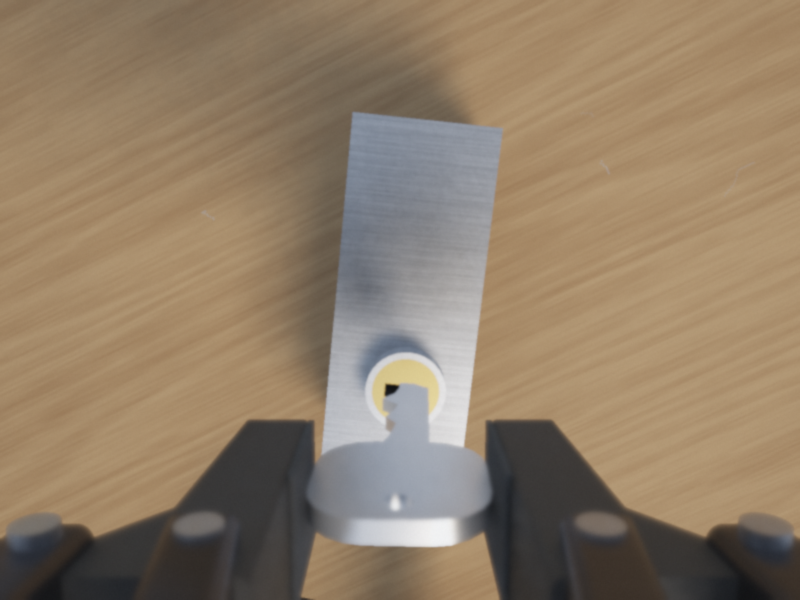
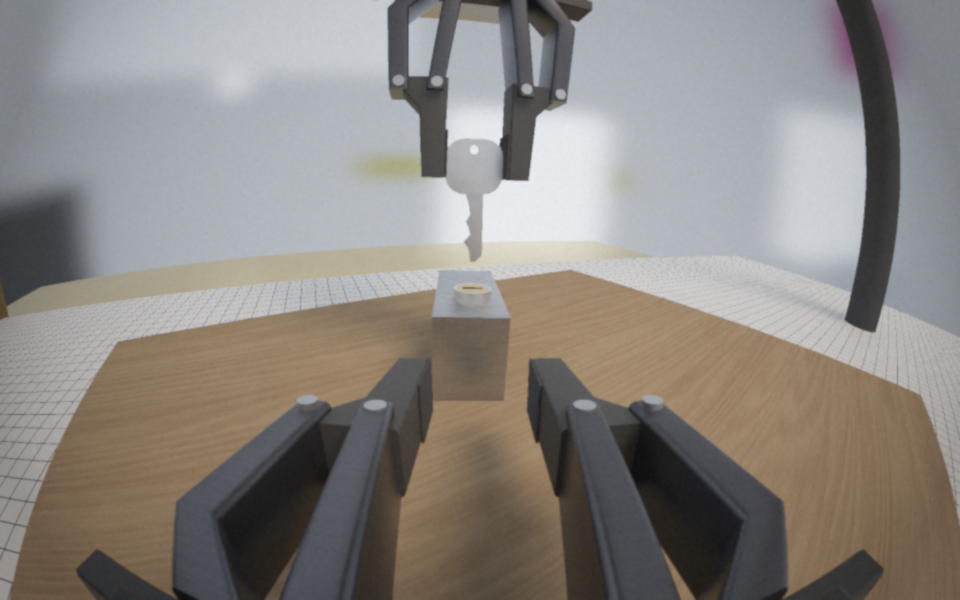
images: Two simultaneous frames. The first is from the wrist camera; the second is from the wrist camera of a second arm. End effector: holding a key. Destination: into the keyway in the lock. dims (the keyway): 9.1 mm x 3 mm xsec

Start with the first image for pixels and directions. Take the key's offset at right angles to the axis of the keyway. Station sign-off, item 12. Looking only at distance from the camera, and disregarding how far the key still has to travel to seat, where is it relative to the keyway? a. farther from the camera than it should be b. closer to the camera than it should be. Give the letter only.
b
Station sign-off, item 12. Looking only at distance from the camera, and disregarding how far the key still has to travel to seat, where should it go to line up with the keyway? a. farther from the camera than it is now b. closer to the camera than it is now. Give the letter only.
a
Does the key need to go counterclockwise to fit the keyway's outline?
No
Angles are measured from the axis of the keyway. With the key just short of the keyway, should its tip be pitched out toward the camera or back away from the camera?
Back away from the camera
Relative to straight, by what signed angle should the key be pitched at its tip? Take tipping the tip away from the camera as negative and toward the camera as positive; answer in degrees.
-2°
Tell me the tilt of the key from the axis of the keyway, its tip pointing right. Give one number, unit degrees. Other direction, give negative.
2
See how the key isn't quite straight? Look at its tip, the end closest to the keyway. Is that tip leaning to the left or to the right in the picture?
Right
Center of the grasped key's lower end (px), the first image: [406, 388]
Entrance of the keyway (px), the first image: [405, 391]
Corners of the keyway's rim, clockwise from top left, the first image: [385, 383], [427, 387], [426, 400], [383, 396]
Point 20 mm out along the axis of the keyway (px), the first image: [406, 423]
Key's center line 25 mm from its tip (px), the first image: [403, 438]
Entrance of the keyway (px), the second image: [472, 288]
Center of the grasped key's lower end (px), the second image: [472, 261]
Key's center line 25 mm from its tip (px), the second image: [473, 206]
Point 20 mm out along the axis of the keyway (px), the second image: [474, 244]
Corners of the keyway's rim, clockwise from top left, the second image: [462, 287], [482, 287], [482, 289], [462, 288]
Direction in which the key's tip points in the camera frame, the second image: [-0.02, 0.94, 0.35]
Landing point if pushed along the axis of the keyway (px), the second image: [471, 285]
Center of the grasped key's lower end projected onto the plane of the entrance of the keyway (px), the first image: [406, 373]
